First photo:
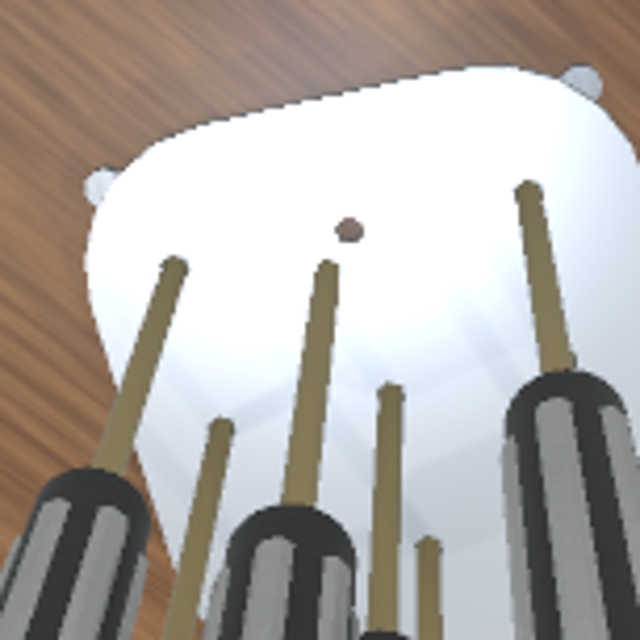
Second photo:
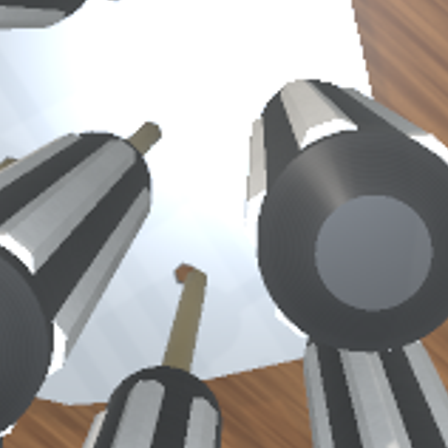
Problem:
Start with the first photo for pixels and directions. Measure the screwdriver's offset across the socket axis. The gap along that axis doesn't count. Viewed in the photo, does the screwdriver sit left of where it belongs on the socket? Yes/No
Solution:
Yes
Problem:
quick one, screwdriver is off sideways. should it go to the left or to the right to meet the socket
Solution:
to the right
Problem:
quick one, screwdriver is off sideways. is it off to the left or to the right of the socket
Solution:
to the left
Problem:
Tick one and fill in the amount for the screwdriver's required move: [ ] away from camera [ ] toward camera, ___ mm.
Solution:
Toward camera, 1.6 mm
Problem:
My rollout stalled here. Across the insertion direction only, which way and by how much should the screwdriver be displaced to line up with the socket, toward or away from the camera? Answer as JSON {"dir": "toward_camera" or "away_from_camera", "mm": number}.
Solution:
{"dir": "toward_camera", "mm": 1.6}
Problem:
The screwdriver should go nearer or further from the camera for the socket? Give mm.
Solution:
Nearer, 1.6 mm.
